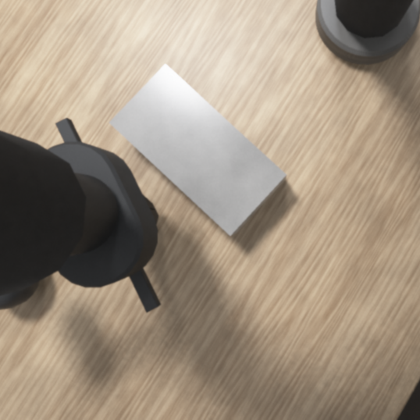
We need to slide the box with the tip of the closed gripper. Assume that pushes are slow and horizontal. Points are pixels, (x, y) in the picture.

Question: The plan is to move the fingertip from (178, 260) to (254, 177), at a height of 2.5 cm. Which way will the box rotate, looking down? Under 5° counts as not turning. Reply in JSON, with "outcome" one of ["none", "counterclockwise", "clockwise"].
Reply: {"outcome": "counterclockwise"}
